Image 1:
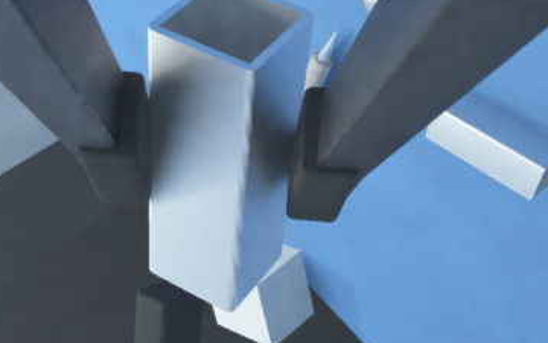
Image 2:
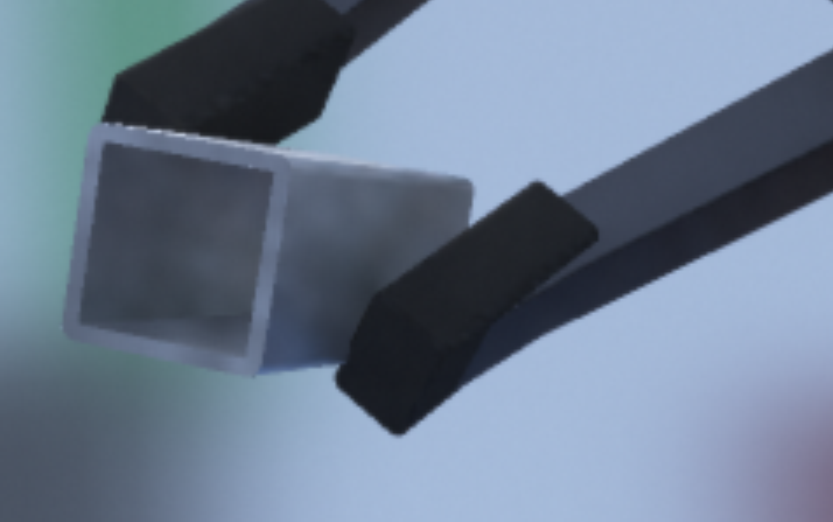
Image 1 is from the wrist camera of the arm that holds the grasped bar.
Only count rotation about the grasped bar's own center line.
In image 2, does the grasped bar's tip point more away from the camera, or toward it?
toward

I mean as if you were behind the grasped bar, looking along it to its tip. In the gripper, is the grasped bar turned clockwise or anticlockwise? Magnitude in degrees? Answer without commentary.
29 degrees clockwise

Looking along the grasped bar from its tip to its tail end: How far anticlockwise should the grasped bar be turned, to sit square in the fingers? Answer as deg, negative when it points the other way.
-29

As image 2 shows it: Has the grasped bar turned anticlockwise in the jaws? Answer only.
yes
